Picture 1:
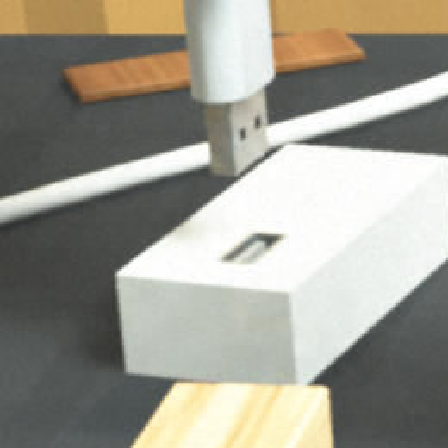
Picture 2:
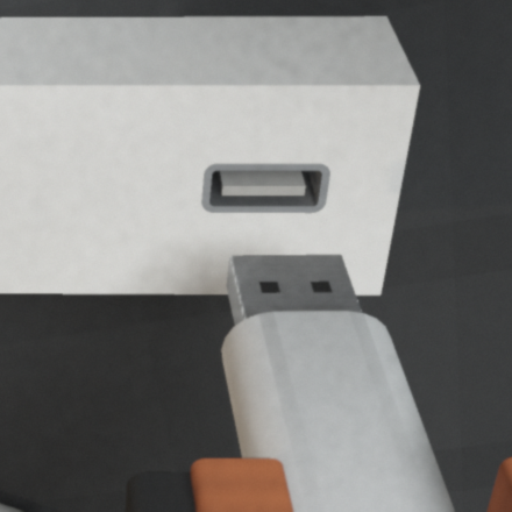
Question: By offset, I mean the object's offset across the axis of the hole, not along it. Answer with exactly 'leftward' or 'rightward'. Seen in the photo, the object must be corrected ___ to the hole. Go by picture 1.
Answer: rightward
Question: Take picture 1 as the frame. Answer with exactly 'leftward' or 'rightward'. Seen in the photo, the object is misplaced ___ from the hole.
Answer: leftward
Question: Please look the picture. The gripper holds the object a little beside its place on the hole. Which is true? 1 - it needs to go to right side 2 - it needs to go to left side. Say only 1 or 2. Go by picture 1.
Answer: 1
